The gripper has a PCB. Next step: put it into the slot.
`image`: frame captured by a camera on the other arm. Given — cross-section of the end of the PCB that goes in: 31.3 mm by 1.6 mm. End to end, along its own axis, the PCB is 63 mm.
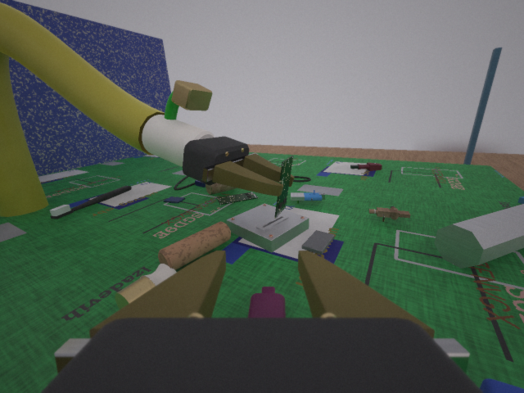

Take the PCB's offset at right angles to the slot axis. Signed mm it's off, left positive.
-8.6 mm

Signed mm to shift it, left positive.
8.6 mm

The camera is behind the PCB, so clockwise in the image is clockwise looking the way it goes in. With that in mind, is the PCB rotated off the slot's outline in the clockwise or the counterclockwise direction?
It's rotated off in the counterclockwise direction.

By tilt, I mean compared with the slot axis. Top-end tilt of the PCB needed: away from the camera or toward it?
The top end needs tilting 4° away from the camera.

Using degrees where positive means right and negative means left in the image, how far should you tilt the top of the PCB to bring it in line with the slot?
-8°

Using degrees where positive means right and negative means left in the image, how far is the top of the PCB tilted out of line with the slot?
8°

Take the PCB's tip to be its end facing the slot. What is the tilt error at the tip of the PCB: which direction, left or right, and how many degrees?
Left, 8°
